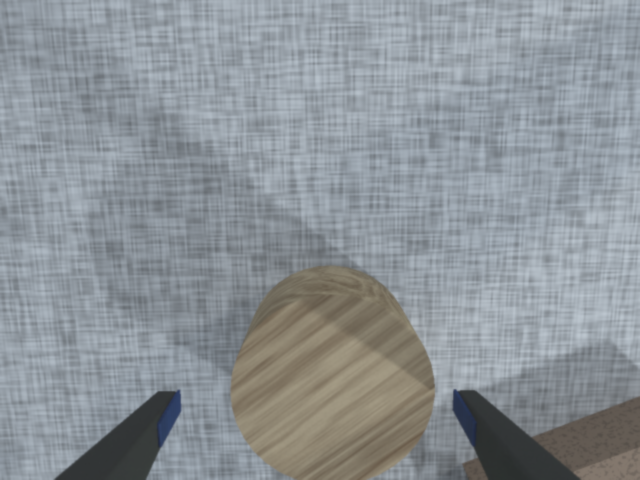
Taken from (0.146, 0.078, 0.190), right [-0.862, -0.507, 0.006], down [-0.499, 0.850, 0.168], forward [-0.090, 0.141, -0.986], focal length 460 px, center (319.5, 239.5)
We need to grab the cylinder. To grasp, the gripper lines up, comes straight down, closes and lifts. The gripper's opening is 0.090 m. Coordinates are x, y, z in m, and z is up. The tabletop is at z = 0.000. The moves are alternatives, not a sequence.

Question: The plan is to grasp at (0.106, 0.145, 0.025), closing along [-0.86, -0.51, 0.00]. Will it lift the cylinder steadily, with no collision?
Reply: Yes

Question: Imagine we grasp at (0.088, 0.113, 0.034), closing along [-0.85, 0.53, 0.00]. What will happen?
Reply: A finger catches its edge, and pushes it aside.

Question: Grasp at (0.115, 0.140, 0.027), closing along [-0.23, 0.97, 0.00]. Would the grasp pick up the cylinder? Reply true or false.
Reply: true

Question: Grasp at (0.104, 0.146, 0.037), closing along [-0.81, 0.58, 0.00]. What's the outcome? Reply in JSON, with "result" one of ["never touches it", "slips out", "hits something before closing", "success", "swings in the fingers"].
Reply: {"result": "success"}
